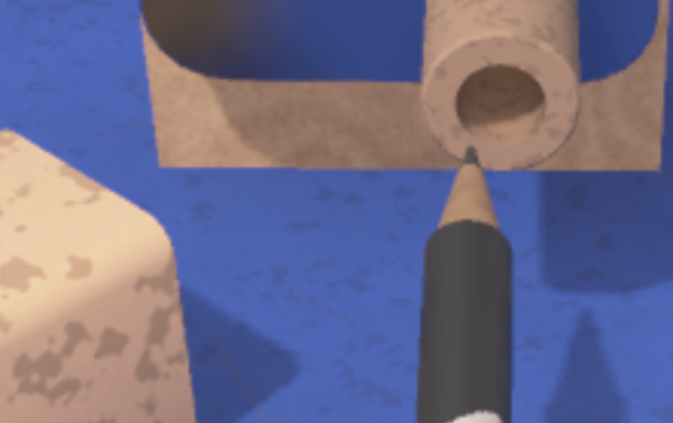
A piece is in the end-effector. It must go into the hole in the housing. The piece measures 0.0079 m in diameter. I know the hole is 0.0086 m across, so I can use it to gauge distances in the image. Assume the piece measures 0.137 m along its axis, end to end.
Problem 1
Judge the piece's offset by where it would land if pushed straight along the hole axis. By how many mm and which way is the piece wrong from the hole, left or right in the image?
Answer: 3 mm left

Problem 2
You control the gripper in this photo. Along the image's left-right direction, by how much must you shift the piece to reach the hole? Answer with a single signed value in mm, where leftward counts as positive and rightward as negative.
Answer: -3 mm

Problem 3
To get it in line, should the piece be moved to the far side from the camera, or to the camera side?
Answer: To the camera side, 2 mm.

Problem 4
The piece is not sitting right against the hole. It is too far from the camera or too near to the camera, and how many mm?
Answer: Too far from the camera, by 2 mm.

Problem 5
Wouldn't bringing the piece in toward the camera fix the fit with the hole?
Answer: Yes

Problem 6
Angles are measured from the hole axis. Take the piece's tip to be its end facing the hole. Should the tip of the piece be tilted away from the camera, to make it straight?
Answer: Yes

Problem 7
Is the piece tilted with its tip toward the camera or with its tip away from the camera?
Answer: It's tilted 3.2° with its tip toward the camera.
